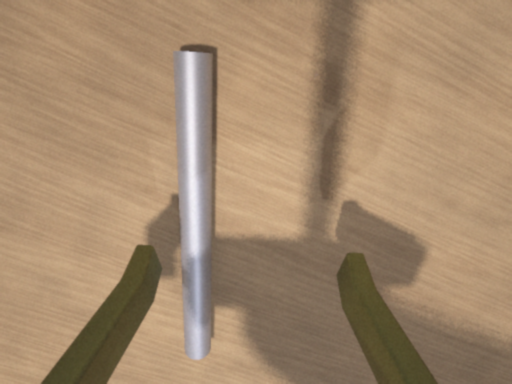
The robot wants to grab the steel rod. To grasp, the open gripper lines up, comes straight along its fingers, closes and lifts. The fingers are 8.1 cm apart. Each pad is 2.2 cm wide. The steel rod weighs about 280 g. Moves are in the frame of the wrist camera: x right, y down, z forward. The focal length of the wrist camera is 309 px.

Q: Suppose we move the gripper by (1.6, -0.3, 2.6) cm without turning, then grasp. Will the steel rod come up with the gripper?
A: No.

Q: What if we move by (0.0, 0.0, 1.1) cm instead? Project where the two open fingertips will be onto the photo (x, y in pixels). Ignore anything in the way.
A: (165, 253) and (334, 259)

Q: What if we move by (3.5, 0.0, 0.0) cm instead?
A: (236, 258) and (419, 265)

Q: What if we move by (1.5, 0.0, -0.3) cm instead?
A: (190, 259) and (376, 266)
